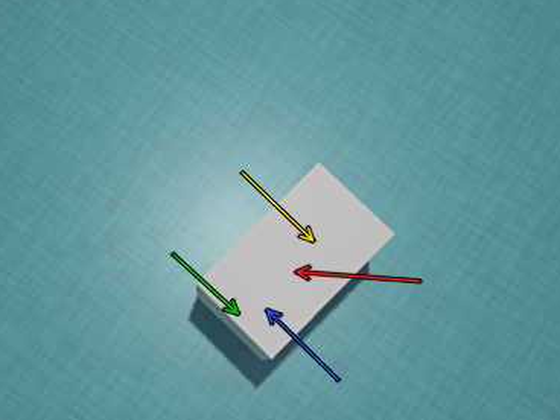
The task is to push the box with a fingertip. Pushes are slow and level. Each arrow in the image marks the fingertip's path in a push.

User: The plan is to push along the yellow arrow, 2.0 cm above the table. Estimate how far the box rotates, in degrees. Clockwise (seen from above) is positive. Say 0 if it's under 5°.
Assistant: 37
